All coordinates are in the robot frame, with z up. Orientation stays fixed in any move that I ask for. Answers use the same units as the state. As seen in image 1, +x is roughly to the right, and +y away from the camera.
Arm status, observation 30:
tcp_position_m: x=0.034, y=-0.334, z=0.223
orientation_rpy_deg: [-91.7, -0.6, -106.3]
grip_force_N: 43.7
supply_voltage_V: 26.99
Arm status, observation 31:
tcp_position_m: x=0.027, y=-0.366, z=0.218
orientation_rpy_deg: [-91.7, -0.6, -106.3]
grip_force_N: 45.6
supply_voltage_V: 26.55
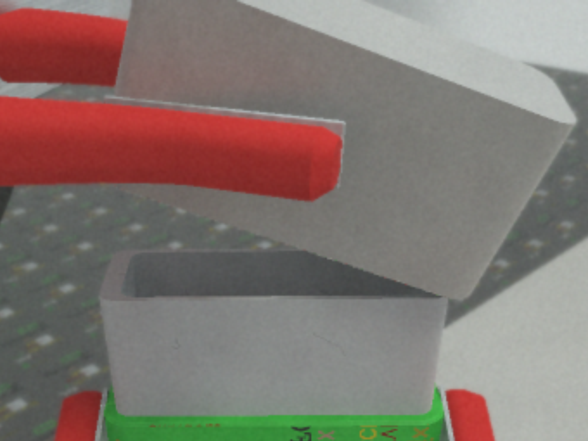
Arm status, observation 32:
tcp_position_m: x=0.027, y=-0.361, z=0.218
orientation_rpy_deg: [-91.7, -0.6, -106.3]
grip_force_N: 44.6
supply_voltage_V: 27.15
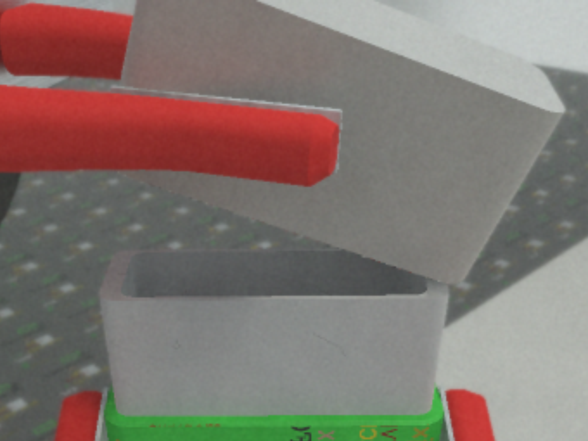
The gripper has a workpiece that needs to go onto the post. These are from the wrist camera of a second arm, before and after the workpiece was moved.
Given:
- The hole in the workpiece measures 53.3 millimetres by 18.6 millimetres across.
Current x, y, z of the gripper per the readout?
x=0.027, y=-0.361, z=0.218
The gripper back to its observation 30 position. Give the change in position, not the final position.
x=0.007, y=0.027, z=0.005
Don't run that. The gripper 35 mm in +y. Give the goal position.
x=0.027, y=-0.326, z=0.218
